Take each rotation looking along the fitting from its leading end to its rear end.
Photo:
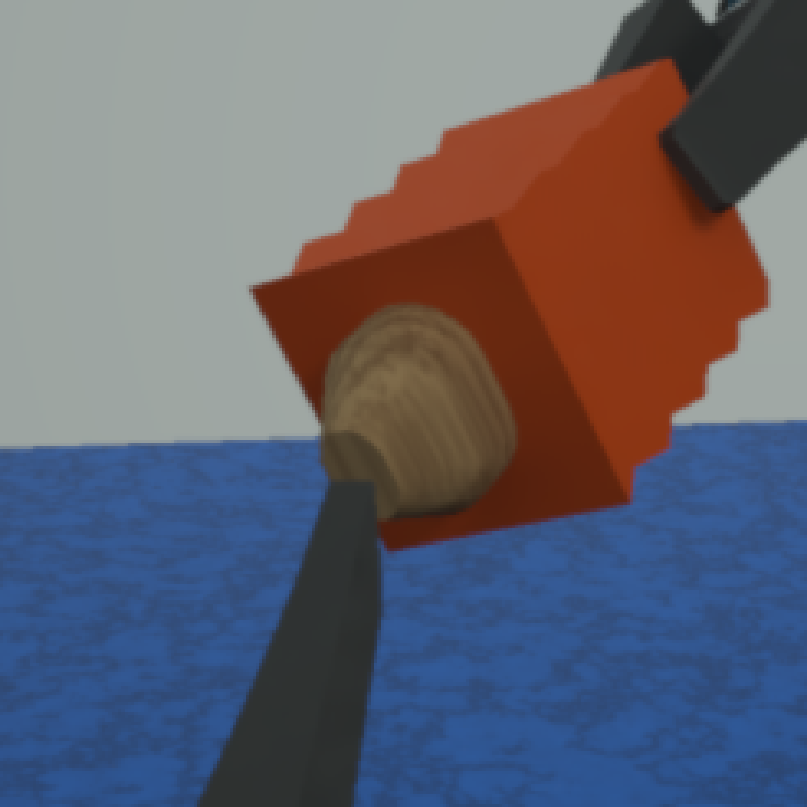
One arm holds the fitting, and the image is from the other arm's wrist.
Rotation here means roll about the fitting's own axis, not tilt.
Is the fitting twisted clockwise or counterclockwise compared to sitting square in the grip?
clockwise
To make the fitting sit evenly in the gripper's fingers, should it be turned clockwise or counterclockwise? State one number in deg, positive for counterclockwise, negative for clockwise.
16
